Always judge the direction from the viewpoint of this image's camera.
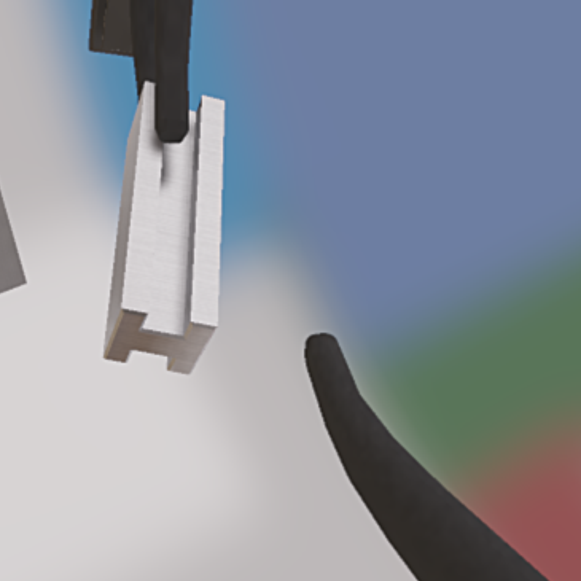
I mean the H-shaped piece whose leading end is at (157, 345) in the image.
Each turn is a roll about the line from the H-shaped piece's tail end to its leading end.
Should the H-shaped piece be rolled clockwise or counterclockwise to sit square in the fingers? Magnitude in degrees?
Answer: 5 degrees counterclockwise
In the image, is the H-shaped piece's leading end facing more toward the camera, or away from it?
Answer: Toward
